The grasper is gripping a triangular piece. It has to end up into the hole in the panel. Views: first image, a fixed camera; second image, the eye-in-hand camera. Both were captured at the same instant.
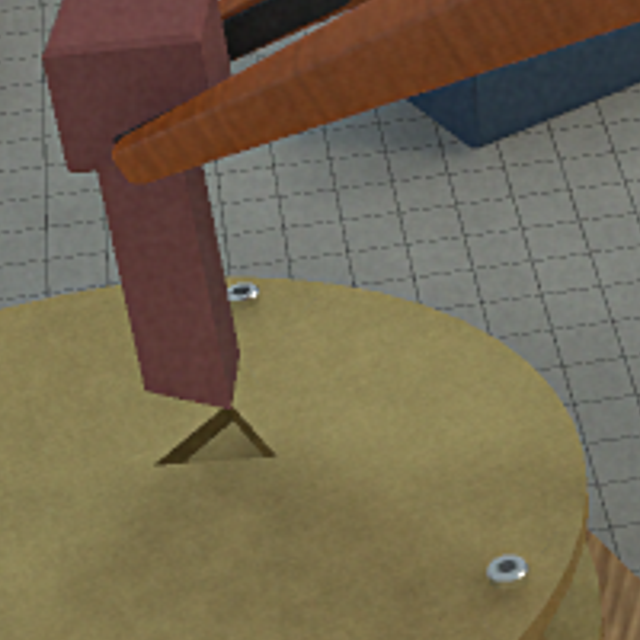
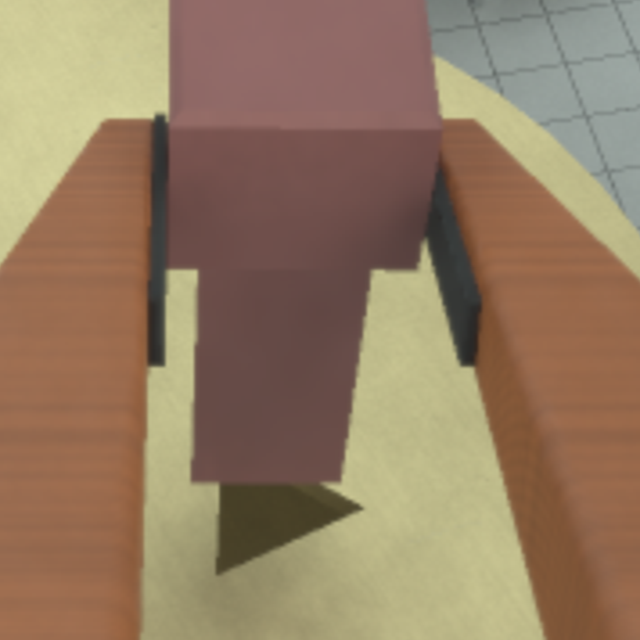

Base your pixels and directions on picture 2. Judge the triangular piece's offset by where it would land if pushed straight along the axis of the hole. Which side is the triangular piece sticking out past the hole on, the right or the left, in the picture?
left
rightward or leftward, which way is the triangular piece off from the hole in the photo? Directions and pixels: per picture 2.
leftward
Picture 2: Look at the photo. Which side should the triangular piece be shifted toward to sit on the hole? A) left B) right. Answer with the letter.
B
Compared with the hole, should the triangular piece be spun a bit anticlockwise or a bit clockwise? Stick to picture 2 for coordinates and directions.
anticlockwise
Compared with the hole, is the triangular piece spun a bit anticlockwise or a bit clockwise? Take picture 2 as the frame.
clockwise
